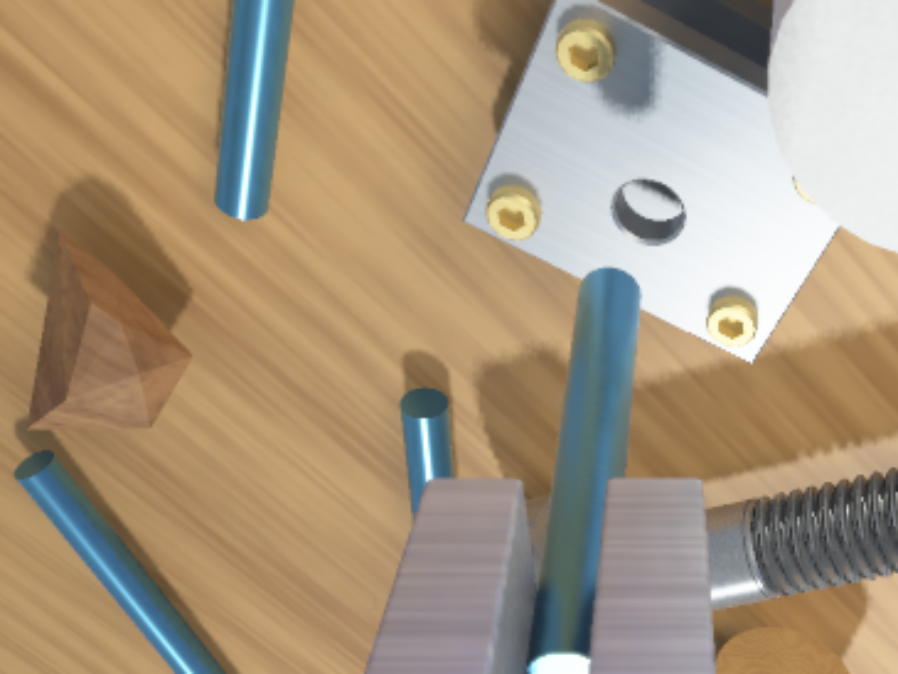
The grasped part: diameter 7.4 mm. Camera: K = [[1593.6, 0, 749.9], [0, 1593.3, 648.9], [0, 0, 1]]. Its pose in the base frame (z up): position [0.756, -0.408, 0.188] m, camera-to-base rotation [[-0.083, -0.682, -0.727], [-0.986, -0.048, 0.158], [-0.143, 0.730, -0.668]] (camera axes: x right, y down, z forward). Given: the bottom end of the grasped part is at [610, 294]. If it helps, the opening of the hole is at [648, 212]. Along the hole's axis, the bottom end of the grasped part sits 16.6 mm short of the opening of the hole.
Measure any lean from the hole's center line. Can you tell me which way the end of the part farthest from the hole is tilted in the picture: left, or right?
Right
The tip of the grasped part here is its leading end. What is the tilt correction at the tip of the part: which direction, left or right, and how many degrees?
Right, 7°
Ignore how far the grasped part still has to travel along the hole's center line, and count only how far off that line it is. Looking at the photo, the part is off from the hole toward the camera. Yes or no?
No
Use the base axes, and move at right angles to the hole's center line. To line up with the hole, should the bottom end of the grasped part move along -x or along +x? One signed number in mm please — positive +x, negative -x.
0.6
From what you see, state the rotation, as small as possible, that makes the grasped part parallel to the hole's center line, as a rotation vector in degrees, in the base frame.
[-8, -2, 0]
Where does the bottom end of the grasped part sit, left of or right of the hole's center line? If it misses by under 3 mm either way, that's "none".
none
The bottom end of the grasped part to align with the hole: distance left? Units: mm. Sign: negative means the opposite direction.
-1.1
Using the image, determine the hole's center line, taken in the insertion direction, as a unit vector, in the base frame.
[0.00, 0.00, -1.00]
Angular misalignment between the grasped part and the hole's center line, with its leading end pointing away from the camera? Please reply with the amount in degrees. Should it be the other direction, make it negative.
5
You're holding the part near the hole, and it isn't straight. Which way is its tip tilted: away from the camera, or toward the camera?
away
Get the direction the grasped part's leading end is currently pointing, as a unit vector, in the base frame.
[-0.03, 0.15, -0.99]
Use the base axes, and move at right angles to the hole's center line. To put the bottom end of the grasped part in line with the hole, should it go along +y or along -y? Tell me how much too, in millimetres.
-y, 1.5 mm
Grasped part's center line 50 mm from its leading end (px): [577, 584]
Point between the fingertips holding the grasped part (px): [574, 579]
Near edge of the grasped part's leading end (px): [618, 268]
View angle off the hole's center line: 34°
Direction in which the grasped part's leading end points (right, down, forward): [0.00, -0.71, 0.71]
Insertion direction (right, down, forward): [0.14, -0.73, 0.67]
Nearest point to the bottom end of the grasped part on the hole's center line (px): [621, 290]
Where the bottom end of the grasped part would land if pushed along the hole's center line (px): [636, 217]
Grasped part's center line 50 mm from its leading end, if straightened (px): [504, 597]
